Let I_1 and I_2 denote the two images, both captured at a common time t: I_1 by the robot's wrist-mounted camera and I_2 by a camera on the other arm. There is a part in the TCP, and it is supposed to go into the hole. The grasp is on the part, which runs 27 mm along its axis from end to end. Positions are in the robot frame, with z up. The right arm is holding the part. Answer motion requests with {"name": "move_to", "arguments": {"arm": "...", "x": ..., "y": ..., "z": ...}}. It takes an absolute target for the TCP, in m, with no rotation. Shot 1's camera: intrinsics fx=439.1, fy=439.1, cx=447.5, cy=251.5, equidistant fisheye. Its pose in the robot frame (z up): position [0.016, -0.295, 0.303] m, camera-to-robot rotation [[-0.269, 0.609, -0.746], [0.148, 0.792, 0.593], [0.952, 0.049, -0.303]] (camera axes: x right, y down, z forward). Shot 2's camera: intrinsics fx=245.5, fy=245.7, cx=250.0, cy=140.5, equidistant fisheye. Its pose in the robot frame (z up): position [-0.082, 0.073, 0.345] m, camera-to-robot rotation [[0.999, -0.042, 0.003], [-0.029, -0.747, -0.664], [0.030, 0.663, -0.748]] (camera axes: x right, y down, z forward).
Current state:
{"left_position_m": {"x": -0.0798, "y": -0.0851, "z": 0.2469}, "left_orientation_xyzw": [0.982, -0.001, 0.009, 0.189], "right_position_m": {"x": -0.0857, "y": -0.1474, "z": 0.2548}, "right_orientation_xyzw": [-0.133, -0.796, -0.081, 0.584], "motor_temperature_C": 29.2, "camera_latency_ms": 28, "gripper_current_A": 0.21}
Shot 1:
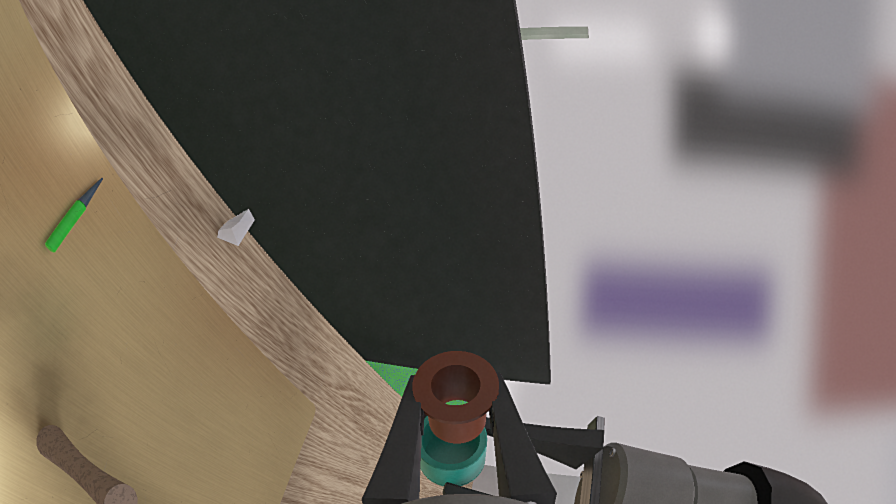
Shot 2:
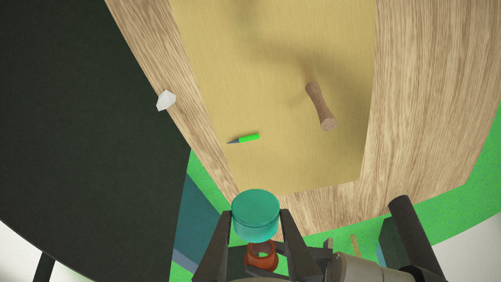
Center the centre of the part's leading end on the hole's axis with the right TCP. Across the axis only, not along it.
{"name": "move_to", "arguments": {"arm": "right", "x": -0.0898, "y": -0.1480, "z": 0.2500}}
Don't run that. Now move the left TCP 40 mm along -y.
{"name": "move_to", "arguments": {"arm": "left", "x": -0.0798, "y": -0.1251, "z": 0.2469}}
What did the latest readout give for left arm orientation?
[0.982, -0.001, 0.009, 0.189]
